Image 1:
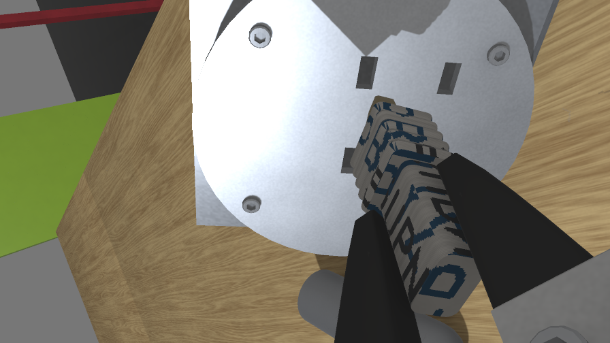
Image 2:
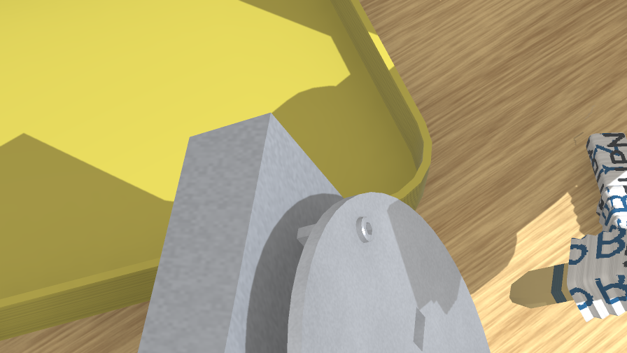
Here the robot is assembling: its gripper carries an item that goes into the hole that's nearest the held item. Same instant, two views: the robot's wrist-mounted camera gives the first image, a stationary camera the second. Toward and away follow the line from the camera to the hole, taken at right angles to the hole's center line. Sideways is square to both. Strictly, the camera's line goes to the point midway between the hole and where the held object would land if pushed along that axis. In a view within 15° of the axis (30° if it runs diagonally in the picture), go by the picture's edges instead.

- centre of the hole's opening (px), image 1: (366, 73)
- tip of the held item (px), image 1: (375, 104)
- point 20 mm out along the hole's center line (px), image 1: (380, 106)
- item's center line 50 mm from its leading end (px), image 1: (438, 262)
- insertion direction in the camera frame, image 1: [-0.07, -0.57, 0.82]
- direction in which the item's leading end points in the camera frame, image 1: [-0.07, -0.57, 0.82]
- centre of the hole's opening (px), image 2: (419, 329)
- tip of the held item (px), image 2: (511, 293)
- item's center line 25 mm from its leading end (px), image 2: (617, 271)
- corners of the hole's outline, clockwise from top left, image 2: (416, 307), (425, 317), (422, 351), (413, 341)
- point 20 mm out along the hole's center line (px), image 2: (497, 313)
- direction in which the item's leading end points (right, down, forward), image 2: [-0.85, 0.23, 0.46]
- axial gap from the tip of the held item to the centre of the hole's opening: 24.6 mm
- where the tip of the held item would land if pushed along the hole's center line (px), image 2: (414, 313)
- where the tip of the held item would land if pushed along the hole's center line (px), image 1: (358, 62)
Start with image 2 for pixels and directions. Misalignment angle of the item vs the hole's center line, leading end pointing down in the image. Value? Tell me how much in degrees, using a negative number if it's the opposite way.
0
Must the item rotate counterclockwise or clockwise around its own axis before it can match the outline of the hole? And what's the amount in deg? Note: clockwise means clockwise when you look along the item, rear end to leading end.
counterclockwise, 11°
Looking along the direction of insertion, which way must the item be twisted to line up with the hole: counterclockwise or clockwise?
counterclockwise
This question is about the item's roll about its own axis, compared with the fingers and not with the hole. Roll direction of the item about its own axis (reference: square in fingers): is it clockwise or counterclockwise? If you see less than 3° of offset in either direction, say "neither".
counterclockwise
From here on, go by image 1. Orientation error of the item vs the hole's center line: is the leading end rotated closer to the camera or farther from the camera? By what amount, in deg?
0°
